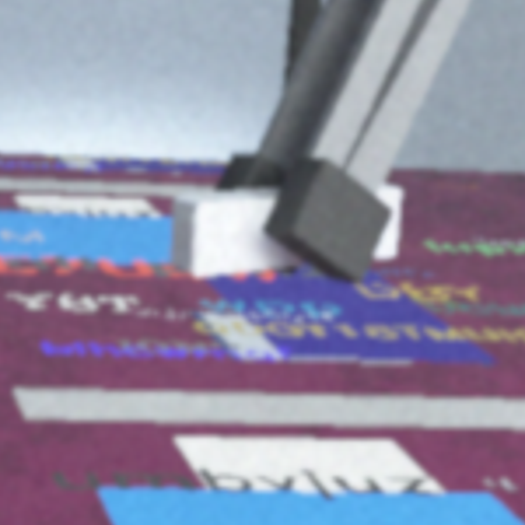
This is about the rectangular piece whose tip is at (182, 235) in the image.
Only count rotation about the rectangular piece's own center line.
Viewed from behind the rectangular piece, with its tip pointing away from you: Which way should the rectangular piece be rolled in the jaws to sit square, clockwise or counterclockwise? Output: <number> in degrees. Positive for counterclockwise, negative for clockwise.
-7
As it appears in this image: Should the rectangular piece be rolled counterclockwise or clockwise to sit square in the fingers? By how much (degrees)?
7° counterclockwise
